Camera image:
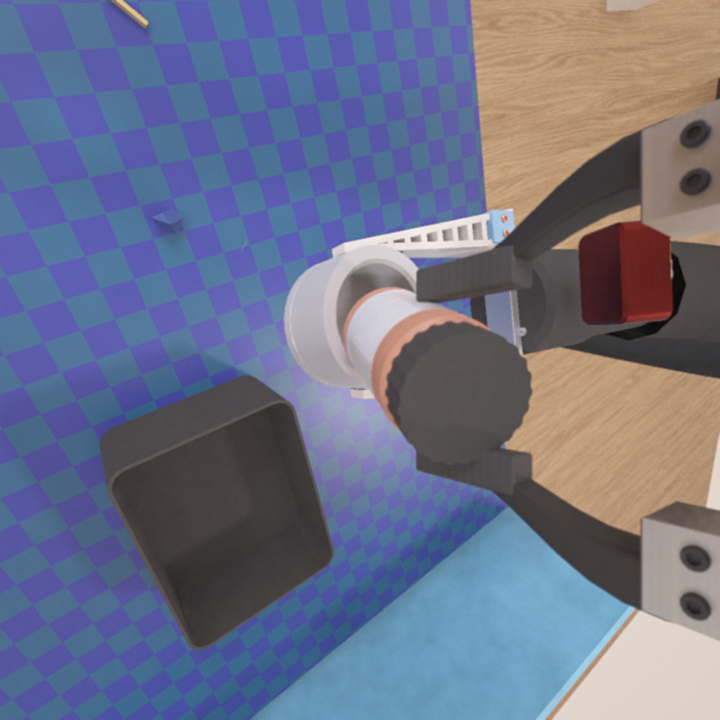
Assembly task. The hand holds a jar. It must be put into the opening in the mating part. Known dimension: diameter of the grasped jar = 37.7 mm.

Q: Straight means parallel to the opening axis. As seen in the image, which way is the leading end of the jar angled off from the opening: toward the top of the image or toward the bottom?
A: top
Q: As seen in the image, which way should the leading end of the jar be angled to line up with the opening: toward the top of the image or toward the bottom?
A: bottom
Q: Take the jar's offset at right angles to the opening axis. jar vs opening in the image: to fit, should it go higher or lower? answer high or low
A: high
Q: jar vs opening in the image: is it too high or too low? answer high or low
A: low
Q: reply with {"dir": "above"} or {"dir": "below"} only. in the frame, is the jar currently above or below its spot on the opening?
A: {"dir": "below"}
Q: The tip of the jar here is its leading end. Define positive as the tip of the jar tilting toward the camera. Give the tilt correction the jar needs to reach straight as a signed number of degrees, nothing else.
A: 26.2
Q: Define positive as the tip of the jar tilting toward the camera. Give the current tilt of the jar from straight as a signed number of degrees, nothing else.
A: -26.2
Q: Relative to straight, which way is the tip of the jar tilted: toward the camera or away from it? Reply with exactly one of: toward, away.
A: away
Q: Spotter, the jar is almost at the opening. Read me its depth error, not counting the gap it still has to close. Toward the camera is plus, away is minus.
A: +6.6 mm
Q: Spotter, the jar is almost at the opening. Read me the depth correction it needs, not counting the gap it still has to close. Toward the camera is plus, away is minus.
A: -6.6 mm
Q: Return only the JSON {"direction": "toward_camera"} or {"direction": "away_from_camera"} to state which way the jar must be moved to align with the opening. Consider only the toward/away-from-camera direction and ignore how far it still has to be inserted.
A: {"direction": "away_from_camera"}
